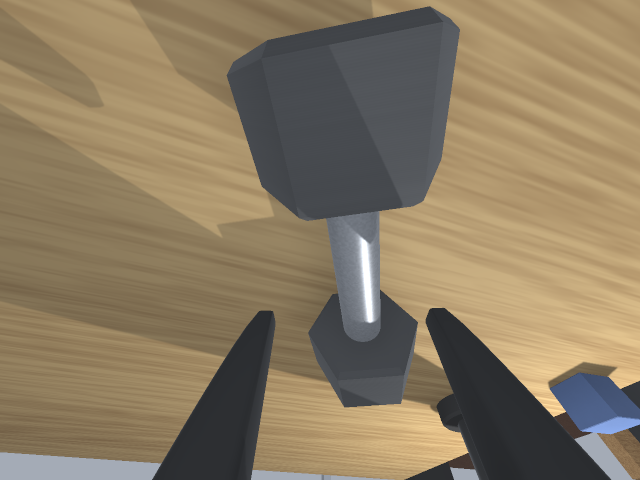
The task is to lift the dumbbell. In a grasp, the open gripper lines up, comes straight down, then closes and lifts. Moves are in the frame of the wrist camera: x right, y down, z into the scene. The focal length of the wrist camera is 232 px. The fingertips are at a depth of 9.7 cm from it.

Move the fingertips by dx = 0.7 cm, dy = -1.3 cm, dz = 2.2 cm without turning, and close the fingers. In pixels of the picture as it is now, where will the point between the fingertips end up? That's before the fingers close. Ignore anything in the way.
(359, 277)

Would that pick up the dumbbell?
No

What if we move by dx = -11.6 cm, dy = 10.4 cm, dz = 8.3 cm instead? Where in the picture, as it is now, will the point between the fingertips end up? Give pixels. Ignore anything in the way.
(186, 415)

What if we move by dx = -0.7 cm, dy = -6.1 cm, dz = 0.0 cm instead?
(333, 170)
